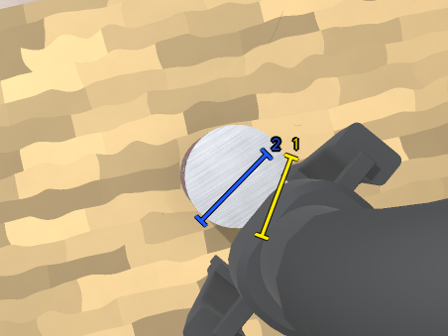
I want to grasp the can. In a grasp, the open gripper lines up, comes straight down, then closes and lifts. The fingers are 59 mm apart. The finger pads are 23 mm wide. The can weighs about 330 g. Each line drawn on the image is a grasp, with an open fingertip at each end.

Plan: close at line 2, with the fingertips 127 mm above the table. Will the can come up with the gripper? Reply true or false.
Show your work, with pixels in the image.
Open fingertips: (201, 221) and (266, 154)
Way in: clear.
Between the pads: nothing. They close 5 mm short of it.
Answer: false
